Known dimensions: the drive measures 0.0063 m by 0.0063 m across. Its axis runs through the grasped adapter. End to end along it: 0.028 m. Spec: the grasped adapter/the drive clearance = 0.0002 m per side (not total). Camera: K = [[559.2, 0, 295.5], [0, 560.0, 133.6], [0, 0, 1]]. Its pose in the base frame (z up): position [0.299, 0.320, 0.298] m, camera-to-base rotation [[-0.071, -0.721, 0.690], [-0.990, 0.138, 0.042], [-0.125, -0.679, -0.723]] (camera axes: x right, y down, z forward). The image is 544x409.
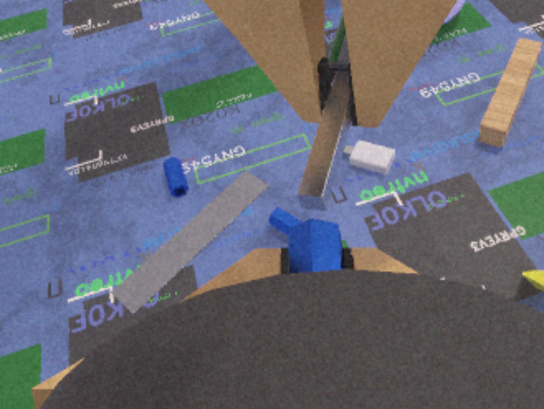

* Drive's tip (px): x=311, y=202
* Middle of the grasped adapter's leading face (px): x=315, y=231
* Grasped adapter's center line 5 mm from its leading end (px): x=315, y=251
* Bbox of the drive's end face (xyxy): [296, 194, 326, 211]
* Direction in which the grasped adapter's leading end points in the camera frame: [-0.01, -0.78, 0.63]
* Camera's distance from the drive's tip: 13.4 cm
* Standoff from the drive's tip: 0.69 cm
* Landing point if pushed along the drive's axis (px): x=322, y=205
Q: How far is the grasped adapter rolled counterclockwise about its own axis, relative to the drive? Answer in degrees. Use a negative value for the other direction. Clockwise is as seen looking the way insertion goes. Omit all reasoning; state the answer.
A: -2
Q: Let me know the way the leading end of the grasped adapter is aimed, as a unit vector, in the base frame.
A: [0.99, -0.07, 0.07]
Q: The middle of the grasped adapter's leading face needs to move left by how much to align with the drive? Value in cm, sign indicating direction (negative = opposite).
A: 0.27
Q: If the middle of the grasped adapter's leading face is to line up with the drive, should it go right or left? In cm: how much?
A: 0.27 cm left
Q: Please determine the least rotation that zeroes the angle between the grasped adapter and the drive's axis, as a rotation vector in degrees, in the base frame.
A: [1, -2, -16]
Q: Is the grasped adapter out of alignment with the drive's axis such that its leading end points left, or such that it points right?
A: Left
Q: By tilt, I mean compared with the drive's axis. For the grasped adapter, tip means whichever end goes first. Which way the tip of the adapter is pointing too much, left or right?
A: It points too much to the left.
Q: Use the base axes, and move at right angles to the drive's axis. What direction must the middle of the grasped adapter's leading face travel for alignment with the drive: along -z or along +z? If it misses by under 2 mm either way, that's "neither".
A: neither
